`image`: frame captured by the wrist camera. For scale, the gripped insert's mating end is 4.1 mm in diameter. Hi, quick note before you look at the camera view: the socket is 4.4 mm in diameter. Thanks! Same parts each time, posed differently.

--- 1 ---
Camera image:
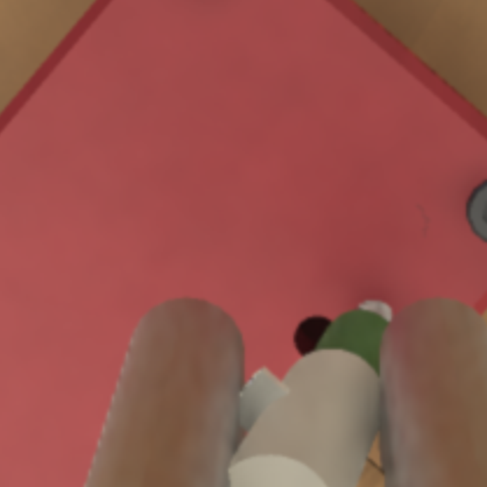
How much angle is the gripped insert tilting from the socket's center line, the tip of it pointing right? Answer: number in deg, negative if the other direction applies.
5
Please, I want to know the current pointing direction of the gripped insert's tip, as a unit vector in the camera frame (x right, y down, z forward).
[0.13, -0.16, 0.98]

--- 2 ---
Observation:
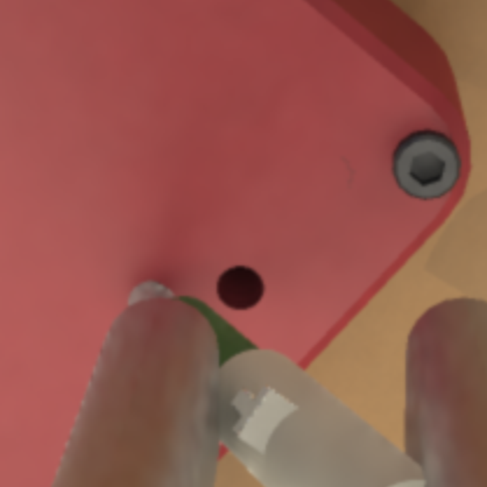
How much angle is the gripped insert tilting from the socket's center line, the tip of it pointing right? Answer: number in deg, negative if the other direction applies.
-19
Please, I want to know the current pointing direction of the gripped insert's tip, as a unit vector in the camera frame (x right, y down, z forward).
[-0.35, -0.22, 0.91]

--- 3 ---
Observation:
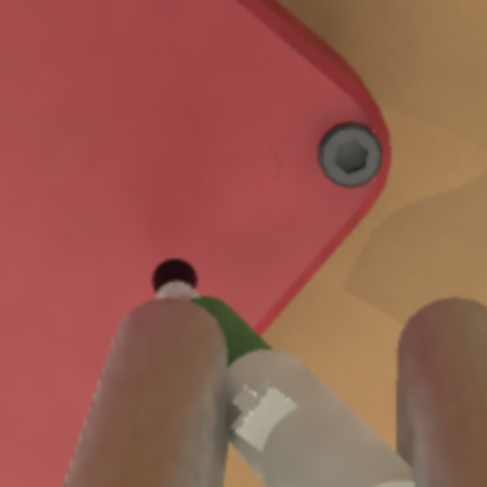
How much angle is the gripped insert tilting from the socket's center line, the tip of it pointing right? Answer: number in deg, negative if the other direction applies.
-13
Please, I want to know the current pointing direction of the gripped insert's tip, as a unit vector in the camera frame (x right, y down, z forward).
[-0.29, -0.22, 0.93]

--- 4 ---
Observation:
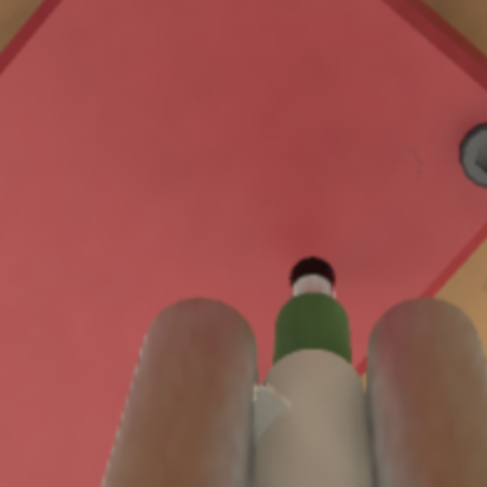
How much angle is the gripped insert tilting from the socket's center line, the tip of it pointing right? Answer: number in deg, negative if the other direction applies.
0
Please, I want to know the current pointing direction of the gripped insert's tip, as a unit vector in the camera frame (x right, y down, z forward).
[0.00, -0.24, 0.97]

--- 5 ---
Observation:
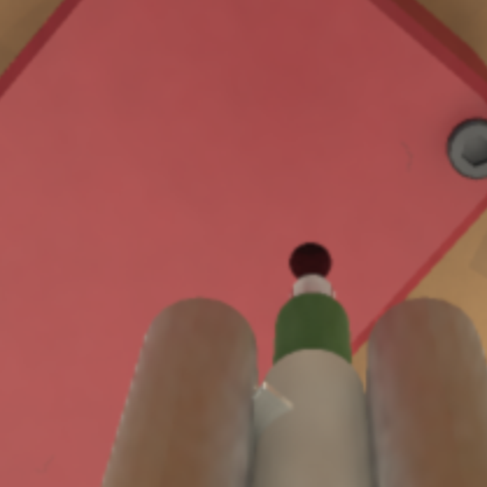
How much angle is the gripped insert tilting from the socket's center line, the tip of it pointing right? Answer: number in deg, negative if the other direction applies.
0
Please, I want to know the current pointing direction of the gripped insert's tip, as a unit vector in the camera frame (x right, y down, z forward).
[0.00, -0.24, 0.97]

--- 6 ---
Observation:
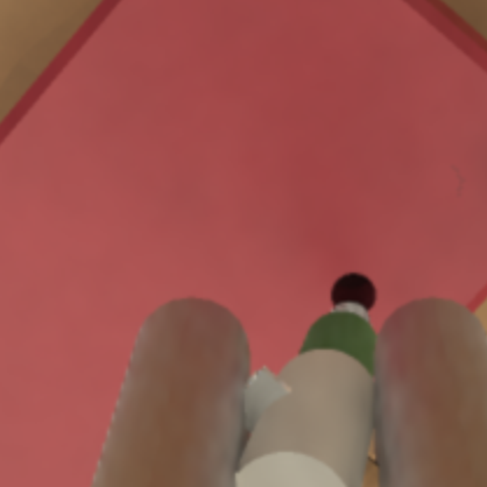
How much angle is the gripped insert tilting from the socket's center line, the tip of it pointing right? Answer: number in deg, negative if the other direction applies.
4
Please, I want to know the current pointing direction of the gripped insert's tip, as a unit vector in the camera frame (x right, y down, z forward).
[0.08, -0.16, 0.98]

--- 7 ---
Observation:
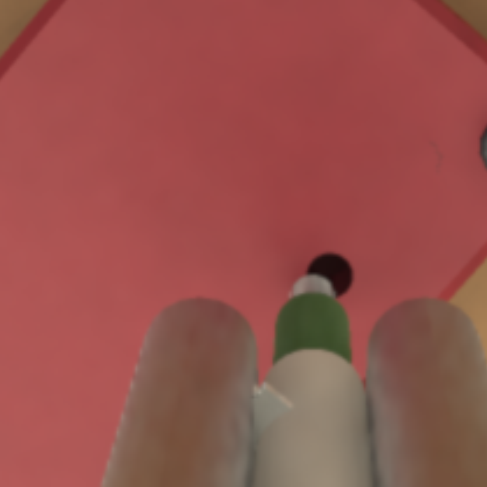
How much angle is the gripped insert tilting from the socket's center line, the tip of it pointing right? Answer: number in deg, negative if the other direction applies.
0
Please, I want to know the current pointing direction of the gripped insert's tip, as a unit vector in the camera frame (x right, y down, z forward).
[0.00, -0.24, 0.97]

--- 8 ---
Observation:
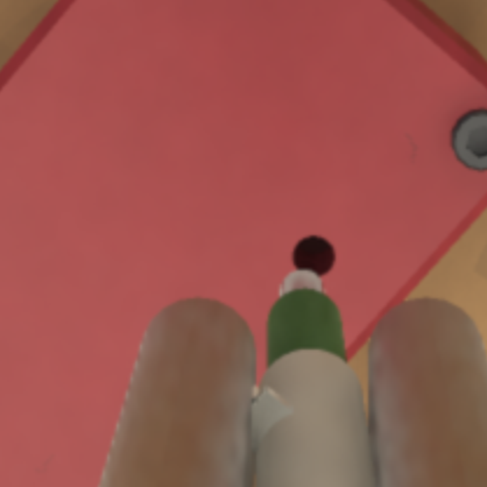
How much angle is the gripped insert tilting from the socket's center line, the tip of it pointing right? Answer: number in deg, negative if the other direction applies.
-1
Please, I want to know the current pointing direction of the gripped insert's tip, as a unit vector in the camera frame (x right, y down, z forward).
[-0.02, -0.25, 0.97]
